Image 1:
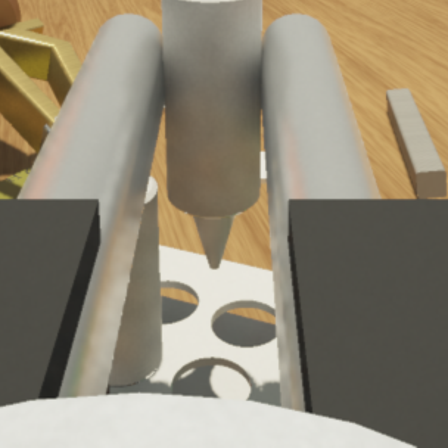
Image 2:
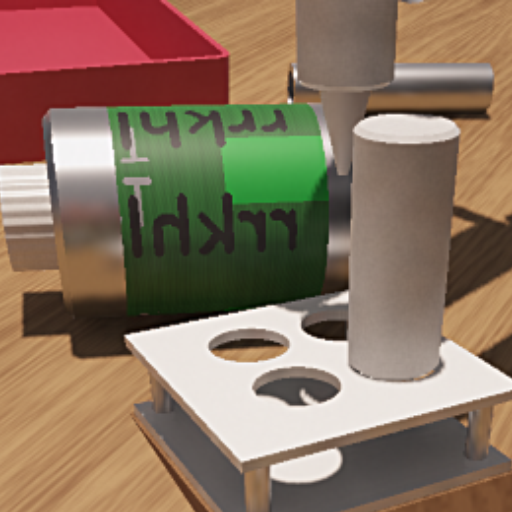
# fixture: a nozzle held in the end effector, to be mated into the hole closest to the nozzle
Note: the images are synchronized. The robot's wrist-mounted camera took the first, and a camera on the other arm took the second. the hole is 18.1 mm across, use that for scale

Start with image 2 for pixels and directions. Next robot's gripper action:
It's lined up and straight, so slide it straight in.
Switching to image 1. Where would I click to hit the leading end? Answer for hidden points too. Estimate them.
(214, 266)
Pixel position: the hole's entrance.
(210, 385)
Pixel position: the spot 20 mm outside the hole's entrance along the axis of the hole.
(210, 310)
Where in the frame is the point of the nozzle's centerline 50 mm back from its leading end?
(212, 45)
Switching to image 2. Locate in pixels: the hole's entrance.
(339, 325)
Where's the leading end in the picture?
(343, 174)
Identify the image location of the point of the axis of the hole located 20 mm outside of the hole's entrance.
(341, 235)
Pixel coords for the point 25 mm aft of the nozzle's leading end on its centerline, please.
(346, 35)
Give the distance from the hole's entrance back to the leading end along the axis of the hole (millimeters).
31.9 mm
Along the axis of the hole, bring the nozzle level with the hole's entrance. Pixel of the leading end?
(339, 322)
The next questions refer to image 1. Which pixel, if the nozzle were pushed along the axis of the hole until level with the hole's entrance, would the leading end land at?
(215, 389)
